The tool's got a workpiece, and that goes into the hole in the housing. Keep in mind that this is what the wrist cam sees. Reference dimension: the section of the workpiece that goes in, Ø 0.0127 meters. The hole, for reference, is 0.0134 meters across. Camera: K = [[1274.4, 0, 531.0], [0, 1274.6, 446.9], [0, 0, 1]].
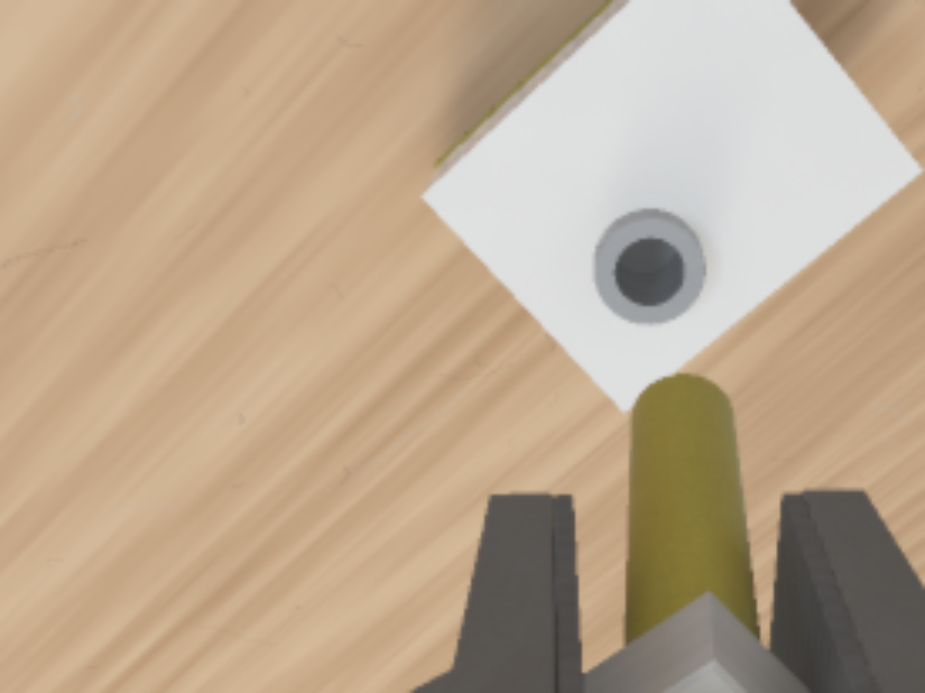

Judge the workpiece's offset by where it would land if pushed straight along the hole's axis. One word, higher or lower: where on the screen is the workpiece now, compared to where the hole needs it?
higher
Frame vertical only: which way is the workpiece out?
Toward the top
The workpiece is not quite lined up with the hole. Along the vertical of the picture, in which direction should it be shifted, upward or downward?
Downward
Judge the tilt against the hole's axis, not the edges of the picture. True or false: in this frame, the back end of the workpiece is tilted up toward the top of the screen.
False
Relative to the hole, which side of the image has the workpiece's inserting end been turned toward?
Right
